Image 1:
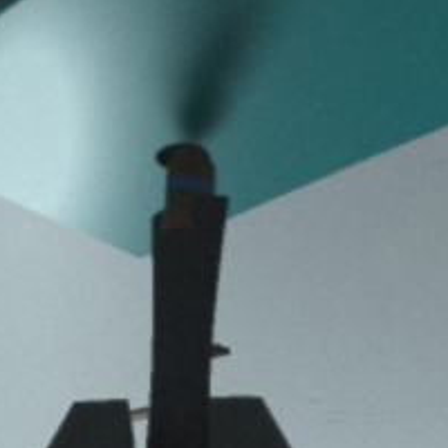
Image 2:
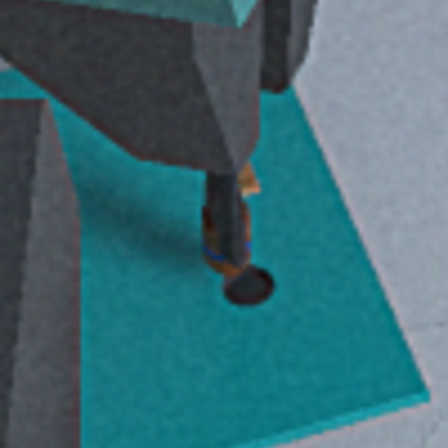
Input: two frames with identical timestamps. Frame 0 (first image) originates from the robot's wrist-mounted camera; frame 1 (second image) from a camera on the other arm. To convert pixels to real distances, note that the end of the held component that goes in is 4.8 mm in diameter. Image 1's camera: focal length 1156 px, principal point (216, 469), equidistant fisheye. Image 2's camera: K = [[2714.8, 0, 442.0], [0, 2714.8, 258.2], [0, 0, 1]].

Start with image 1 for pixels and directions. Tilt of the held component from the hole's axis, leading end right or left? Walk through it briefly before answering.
Leading end at (192, 153)
20 mm back along its center line: (181, 347)
If it were straight, that would be at (196, 342)
The difference has a component of 14.5 px left
At about 11.08 px/mm, that's 14.5 / 11.08 = 1.3 mm
Its rear end leans asin(1.3 / 20) = 4° that way, so its leading end points right
So: Right

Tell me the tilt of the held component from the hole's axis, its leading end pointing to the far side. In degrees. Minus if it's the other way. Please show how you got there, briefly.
If it were straight, the held component would be seen about 58° from end-on
It's seen about 61° from end-on
Its rear end leans 61 - 58 = 3° to the far side, so its leading end points to the near side
So: -3

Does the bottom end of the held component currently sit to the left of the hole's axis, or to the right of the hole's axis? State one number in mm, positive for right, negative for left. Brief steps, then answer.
Leading end at (192, 153), hole at (182, 157)
Gap along the axis ≈ 1.2 mm
Pushed straight in, it lands at (192, 143)
Its miss has a component of 9.8 px right
Scale that way ≈ 10.17 px/mm
Offset = 9.8 / 10.17 = 1.0 mm
So: 1.0

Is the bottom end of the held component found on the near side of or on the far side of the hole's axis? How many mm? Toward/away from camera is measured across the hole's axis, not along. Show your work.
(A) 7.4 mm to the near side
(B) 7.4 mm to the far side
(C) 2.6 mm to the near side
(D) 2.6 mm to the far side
Image 1: leading end at (192, 153), hole at (182, 157)
Image 2: leading end at (228, 263), hole at (248, 286)
Let g be the gap along the axis, d the offset away from image 1's camera, and s the offset to the right in image 1
s ≈ 1.0 mm
In image 1 it looks -0.3 mm out along the axis: 0.85 g + 0.53 d = -0.3
In image 2 it looks -1.8 mm across the axis (right is positive): 0.88 d + 0.48 s = -1.8
Solving: g = 1.3 mm, d = -2.6 mm
So: C
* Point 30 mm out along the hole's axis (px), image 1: (187, 444)
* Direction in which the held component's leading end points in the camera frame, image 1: [0.04, -0.97, 0.23]
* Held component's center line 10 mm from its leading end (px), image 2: (225, 207)
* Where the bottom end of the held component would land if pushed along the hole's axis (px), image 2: (228, 271)

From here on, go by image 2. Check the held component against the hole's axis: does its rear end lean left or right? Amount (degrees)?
Right, 1°

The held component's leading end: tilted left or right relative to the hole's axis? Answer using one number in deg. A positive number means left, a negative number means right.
1
